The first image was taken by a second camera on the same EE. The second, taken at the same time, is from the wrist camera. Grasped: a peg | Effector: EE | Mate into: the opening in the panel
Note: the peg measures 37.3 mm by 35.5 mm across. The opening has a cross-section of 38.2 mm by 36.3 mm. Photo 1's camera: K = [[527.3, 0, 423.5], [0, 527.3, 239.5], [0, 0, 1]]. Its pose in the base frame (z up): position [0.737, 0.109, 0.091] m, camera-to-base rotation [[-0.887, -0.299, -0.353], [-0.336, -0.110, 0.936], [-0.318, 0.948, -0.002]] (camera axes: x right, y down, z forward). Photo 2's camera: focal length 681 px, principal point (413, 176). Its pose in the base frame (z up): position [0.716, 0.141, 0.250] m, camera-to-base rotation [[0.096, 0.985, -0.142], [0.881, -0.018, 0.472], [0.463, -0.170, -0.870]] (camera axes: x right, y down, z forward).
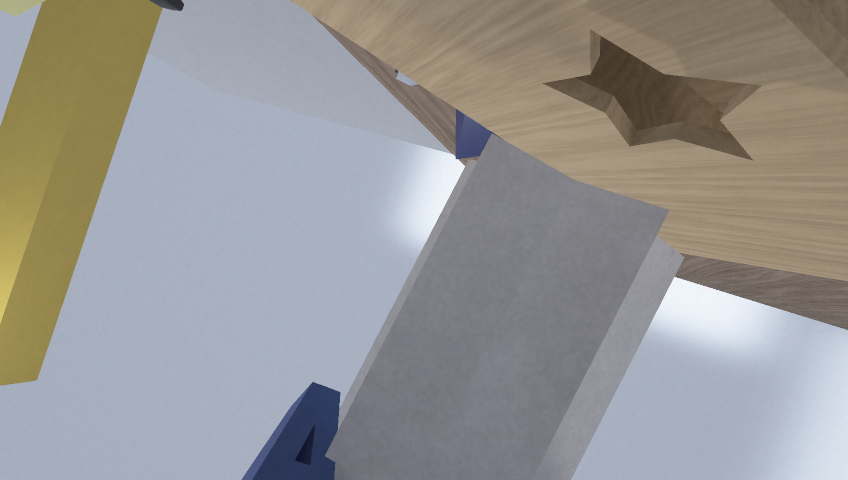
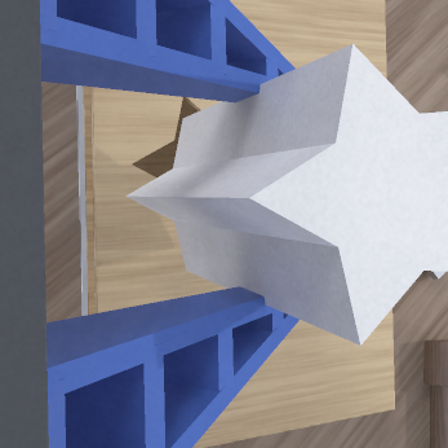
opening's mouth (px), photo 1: (649, 105)
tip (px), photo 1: (571, 197)
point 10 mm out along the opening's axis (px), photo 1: (623, 158)
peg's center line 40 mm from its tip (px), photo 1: (449, 434)
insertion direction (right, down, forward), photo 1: [0.45, -0.89, 0.06]
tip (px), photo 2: (209, 193)
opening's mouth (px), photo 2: (208, 163)
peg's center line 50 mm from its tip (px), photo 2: (277, 193)
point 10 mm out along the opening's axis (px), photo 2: (215, 162)
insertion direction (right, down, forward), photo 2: [-0.47, 0.02, 0.88]
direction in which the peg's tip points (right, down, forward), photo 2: [-0.51, 0.02, 0.86]
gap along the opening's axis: 21.4 mm
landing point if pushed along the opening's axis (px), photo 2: (193, 193)
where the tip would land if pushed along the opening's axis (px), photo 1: (632, 73)
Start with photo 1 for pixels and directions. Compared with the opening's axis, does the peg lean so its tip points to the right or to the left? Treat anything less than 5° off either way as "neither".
neither
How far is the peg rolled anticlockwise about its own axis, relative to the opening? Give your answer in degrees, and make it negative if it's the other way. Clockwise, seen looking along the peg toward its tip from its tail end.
0
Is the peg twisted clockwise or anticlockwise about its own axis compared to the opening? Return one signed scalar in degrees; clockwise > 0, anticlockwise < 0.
0
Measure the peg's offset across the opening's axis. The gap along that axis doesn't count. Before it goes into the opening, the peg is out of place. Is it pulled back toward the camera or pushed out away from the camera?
Pulled back
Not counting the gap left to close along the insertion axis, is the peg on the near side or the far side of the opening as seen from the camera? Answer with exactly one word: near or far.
near
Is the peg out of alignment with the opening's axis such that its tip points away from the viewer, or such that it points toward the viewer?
toward
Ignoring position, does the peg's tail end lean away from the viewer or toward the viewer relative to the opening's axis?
away
